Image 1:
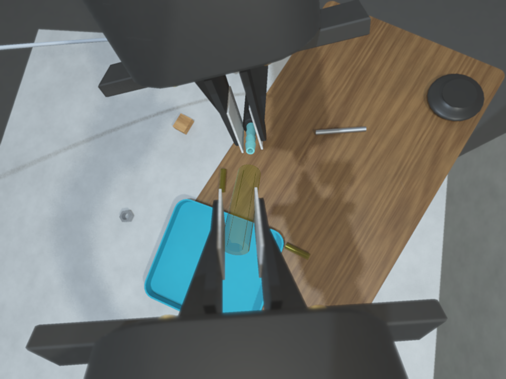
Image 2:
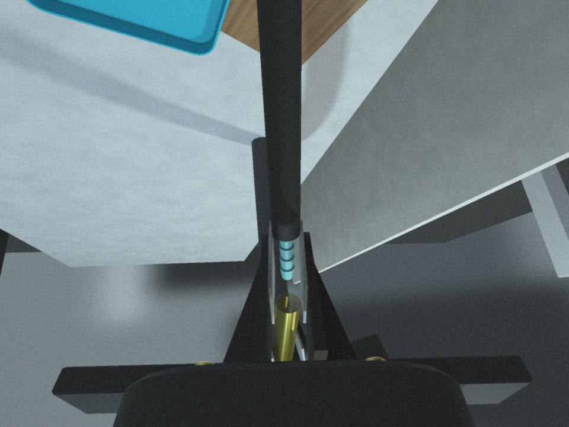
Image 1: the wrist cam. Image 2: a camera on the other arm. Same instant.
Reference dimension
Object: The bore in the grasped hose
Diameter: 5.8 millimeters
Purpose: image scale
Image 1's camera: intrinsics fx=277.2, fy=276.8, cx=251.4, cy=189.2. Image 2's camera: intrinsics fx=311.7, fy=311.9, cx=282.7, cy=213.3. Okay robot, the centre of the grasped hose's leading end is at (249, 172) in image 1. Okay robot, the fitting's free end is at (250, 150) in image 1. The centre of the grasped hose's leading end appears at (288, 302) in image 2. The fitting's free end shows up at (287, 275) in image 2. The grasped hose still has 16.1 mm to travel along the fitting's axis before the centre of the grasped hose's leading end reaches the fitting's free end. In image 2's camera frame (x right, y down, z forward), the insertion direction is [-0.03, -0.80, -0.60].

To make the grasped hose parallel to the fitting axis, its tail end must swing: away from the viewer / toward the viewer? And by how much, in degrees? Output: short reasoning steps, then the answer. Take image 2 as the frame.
Leading end at (288, 302)
30 mm back along its center line: (283, 343)
If it were straight, that would be at (289, 342)
The difference has a component of 1.4 px toward the viewer
At about 1.99 px/mm, that's 1.4 / 1.99 = 0.7 mm
Its tail end leans asin(0.7 / 30) = 1° that way, so its leading end points away from the viewer
Answer: 1° away
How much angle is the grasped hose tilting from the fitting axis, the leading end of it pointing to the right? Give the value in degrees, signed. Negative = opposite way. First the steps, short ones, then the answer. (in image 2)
Leading end at (288, 302)
30 mm back along its center line: (283, 343)
If it were straight, that would be at (289, 342)
The difference has a component of 6.1 px to the left
At about 2.13 px/mm, that's 6.1 / 2.13 = 2.9 mm
Its tail end leans asin(2.9 / 30) = 6° that way, so its leading end points to the right
Answer: 6
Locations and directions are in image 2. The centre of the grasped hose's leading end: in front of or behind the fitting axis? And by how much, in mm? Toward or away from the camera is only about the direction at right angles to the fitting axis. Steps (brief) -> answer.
Image 2: leading end at (288, 302), fitting at (287, 275)
Image 1: leading end at (249, 172), fitting at (250, 150)
Let g be the gap along the axis, d the offset away from image 2's camera, and s the offset to the right in image 2
s ≈ 0.1 mm
In image 2 it looks 10.7 mm out along the axis: 0.67 g - 0.75 d = 10.7
In image 1 it looks 9.8 mm out along the axis: 0.61 g + 0.76 d - 0.22 s = 9.8
Solving: g = 16.0 mm, d = 0.1 mm
Answer: 0.1 mm behind
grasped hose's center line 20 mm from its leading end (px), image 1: (242, 206)
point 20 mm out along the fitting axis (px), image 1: (248, 178)
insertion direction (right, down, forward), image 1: [0.03, -0.72, 0.70]
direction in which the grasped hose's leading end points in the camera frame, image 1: [0.12, -0.71, 0.69]
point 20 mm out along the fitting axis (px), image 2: (288, 308)
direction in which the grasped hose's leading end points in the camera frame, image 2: [0.07, -0.81, -0.58]
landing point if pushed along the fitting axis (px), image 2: (287, 275)
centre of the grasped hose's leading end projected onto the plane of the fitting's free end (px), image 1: (250, 150)
